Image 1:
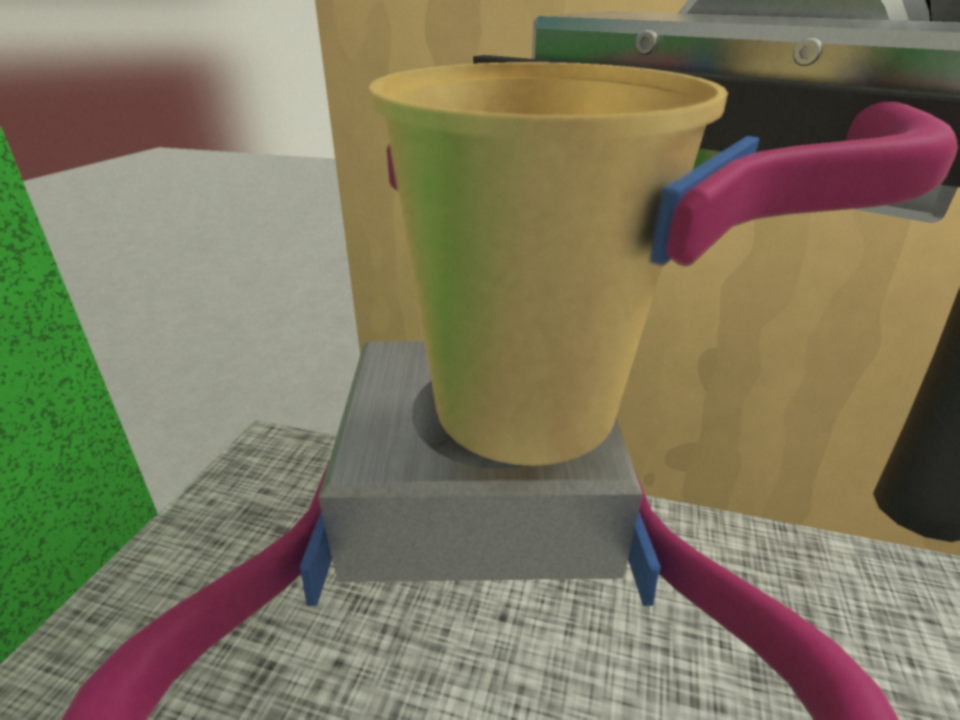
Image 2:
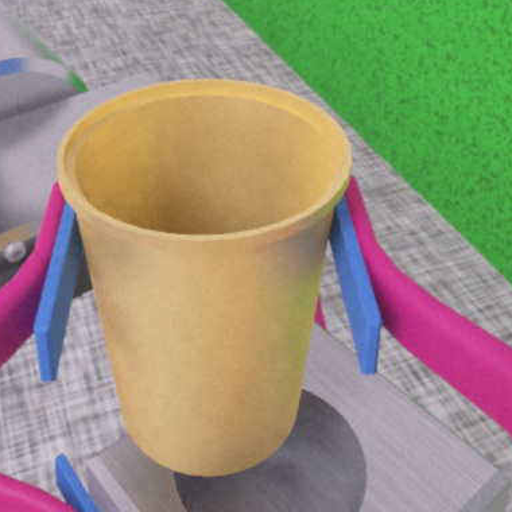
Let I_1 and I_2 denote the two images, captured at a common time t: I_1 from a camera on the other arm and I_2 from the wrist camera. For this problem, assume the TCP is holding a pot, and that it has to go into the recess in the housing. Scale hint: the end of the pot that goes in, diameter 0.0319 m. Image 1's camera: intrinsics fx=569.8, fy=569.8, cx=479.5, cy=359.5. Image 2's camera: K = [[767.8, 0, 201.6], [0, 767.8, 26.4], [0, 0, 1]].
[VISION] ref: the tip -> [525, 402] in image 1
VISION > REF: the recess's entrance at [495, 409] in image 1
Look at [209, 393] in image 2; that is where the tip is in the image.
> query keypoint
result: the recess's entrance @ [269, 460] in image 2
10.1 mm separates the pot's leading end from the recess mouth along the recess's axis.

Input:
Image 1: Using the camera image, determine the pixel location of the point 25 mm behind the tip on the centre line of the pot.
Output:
[532, 275]
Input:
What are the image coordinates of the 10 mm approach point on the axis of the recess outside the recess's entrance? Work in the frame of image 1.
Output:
[496, 369]
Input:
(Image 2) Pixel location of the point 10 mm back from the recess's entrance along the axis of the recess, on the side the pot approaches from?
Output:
[269, 420]
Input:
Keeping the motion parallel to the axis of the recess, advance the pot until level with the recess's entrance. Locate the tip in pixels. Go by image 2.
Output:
[210, 433]
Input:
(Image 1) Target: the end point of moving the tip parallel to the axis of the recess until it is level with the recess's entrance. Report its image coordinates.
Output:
[522, 444]
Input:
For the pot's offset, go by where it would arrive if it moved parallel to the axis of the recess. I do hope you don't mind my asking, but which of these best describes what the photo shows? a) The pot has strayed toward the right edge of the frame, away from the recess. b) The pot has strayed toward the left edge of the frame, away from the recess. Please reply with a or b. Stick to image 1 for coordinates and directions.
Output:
a
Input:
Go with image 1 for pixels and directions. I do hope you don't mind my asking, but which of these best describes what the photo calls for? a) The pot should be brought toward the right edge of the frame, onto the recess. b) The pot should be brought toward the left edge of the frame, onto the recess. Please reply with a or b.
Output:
b
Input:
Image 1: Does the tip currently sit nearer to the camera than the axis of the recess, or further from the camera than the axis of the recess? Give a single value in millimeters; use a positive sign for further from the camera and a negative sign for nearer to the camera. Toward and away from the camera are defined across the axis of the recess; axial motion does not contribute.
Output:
-10
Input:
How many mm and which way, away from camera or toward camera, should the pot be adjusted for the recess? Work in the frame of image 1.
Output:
10 mm away from the camera.
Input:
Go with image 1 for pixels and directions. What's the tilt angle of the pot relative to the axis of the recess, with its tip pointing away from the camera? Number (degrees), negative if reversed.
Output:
0
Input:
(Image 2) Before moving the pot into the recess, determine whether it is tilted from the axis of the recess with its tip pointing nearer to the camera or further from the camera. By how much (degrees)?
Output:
0 degrees
